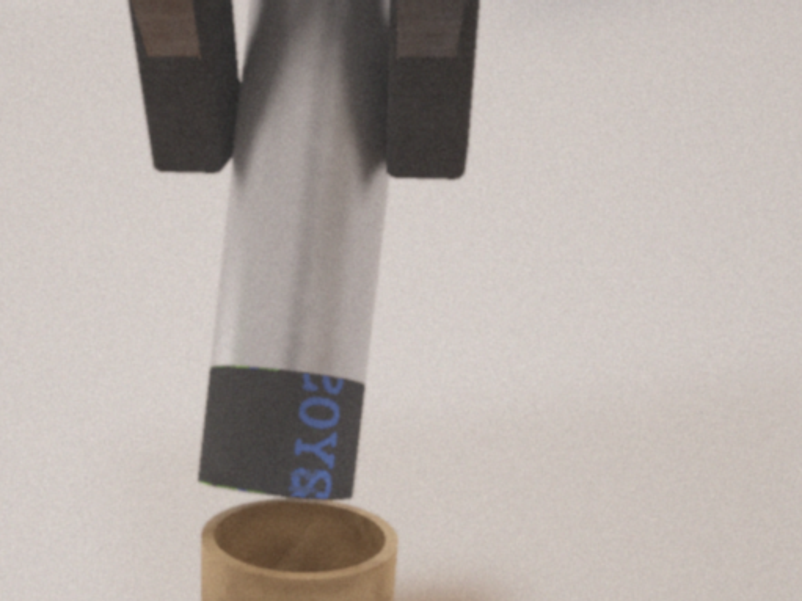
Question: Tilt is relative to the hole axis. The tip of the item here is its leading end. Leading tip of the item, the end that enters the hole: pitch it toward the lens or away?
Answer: Away
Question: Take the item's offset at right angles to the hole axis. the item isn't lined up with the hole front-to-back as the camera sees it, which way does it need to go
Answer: forward, toward the camera
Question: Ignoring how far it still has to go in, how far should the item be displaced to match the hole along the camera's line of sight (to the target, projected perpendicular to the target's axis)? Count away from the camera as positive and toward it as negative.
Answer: -5 mm
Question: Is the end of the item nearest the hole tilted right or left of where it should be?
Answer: left
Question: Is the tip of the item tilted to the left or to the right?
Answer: The tip is tilted to the left.
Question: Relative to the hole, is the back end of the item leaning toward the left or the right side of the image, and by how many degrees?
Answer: Toward the right side, 5 degrees
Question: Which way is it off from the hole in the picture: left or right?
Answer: Left
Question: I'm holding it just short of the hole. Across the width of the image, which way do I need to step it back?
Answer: To the right.
